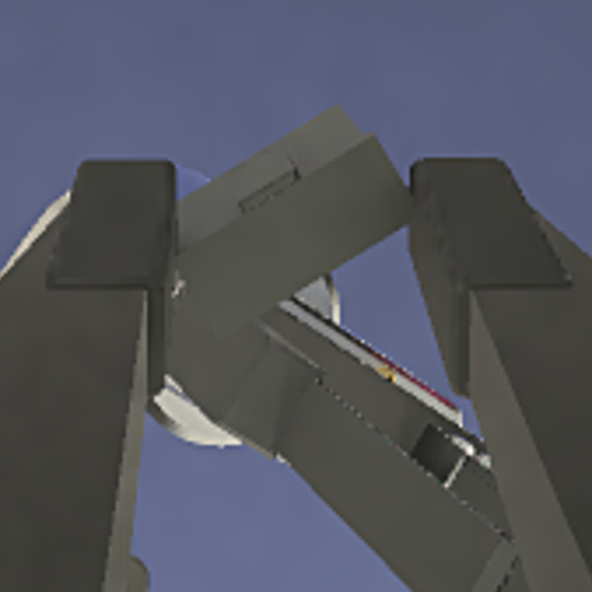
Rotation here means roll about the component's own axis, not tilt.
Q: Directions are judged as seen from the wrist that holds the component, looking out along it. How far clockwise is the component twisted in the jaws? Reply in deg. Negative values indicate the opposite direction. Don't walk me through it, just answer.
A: -31
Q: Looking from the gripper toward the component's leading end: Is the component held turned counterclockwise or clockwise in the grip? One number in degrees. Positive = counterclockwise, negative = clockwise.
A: 31
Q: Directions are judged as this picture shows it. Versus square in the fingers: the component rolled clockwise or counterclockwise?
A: Counterclockwise
